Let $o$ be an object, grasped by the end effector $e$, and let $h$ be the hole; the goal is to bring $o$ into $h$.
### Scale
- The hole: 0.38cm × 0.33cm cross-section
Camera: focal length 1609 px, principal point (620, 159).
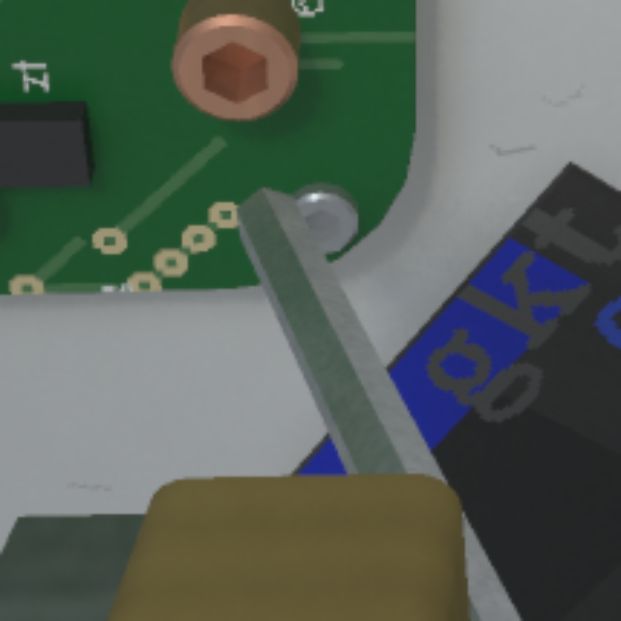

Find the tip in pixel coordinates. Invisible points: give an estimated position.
(265, 214)
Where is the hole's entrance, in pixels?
(235, 73)
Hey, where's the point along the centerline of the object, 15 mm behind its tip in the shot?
(347, 380)
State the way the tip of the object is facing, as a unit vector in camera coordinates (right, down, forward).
[-0.40, -0.40, 0.83]
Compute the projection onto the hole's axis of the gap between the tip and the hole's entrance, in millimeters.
12
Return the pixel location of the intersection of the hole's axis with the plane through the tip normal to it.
(217, 203)
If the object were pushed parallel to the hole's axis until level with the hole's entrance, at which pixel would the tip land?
(277, 84)
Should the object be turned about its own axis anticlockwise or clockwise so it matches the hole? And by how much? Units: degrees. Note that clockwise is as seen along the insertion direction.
4 degrees clockwise
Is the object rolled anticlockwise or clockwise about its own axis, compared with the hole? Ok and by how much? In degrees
4 degrees anticlockwise
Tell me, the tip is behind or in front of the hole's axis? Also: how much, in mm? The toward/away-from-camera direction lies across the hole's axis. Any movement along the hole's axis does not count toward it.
0 mm
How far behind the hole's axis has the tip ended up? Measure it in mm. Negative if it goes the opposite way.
0
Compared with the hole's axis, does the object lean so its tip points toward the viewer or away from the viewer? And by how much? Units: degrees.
10 degrees away
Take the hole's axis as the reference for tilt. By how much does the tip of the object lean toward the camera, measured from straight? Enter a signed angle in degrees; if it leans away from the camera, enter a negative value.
-10°
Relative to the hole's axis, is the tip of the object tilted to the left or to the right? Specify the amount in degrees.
14 degrees left
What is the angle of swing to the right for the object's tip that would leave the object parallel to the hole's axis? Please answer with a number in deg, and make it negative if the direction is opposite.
14
